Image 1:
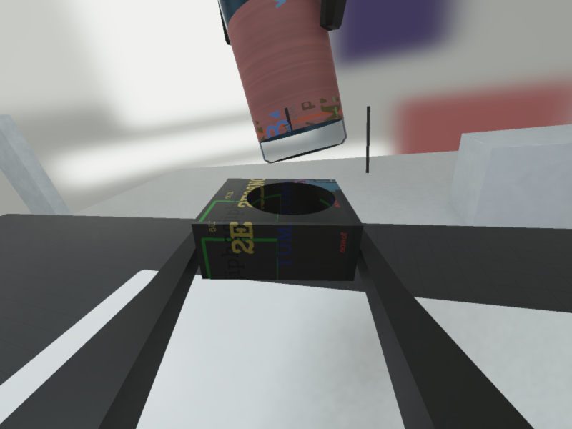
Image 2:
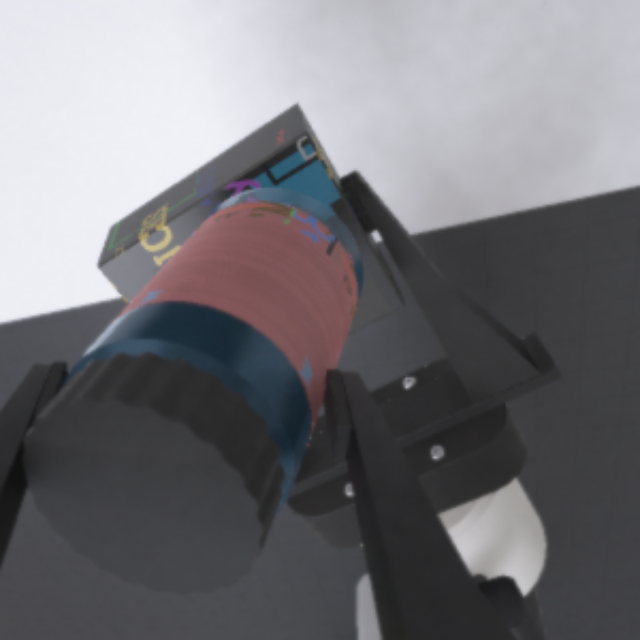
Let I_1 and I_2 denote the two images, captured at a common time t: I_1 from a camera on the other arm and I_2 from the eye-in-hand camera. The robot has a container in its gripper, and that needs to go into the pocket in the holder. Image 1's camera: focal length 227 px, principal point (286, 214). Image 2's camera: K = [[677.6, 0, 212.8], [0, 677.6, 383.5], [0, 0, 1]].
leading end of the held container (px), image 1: (305, 153)
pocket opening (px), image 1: (290, 195)
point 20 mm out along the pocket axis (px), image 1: (291, 154)
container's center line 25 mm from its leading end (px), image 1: (292, 99)
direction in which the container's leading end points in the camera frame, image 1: [0.26, 0.93, 0.26]
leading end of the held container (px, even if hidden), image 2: (278, 269)
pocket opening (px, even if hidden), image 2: (270, 277)
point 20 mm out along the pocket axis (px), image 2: (274, 314)
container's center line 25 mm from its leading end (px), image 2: (248, 319)
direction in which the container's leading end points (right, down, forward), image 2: [0.33, -0.56, 0.76]
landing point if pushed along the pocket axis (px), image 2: (274, 237)
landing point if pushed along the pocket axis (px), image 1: (303, 189)

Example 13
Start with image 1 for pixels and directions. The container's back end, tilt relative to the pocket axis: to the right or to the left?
left

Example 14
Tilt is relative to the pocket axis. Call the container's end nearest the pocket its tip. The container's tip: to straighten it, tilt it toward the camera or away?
Away, by 9°.

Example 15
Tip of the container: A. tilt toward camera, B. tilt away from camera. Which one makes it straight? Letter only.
B

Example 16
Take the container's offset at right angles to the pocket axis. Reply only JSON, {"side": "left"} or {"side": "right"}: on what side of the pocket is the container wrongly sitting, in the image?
{"side": "right"}

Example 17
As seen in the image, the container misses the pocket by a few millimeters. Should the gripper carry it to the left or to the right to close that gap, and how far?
To the left, 6.5 mm

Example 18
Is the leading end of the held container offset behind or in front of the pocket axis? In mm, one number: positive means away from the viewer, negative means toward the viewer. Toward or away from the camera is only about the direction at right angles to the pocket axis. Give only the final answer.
10.1

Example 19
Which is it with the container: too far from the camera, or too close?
Too far from the camera, 10.1 mm.
